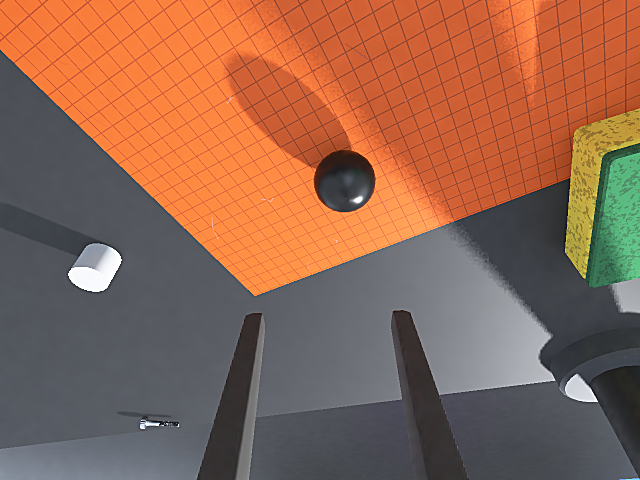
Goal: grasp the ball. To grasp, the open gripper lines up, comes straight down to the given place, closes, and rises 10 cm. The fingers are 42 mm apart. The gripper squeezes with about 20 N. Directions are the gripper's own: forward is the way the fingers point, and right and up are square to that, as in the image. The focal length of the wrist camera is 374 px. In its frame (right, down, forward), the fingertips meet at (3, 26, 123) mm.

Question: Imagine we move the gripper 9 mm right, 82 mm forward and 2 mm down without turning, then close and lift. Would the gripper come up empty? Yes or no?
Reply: No
